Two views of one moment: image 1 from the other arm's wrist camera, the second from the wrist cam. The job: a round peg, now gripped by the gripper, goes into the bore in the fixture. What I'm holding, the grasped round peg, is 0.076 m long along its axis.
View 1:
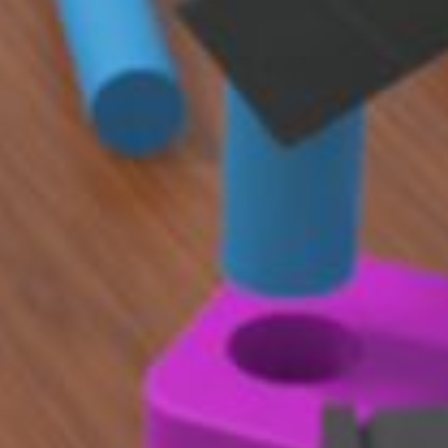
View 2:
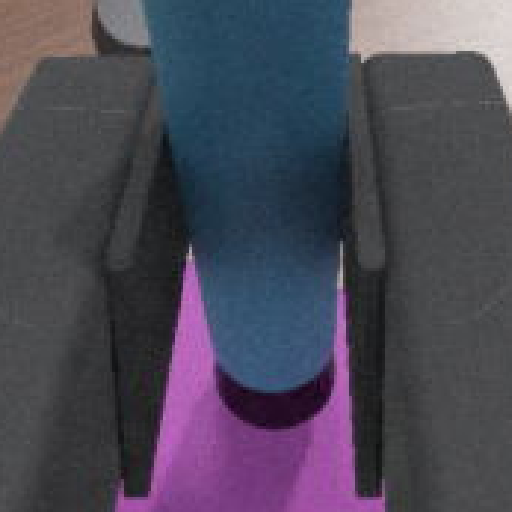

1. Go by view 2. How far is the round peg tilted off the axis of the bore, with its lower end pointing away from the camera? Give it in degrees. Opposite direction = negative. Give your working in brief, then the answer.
If it were straight, the round peg would be seen about 21° from end-on
It's seen about 21° from end-on
Its top leans 21 - 21 = 0°
Answer: 0
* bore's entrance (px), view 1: (293, 348)
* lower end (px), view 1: (287, 264)
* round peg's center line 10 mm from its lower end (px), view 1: (291, 179)
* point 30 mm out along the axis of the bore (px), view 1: (304, 92)
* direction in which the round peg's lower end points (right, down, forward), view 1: [0.00, 0.79, 0.61]
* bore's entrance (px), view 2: (275, 368)
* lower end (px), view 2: (273, 329)
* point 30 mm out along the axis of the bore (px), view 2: (267, 265)
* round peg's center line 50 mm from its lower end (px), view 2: (254, 95)
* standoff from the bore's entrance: 10.3 mm
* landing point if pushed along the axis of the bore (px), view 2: (275, 360)
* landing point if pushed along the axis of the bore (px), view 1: (284, 347)

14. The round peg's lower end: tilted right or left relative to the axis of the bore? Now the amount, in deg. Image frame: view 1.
0°
